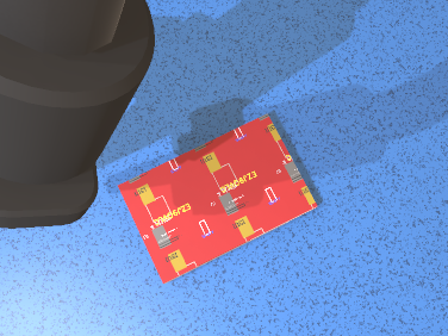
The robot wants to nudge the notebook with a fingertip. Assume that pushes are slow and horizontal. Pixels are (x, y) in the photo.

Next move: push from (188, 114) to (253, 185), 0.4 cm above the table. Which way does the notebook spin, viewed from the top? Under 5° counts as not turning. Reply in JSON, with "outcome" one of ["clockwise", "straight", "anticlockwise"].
{"outcome": "clockwise"}
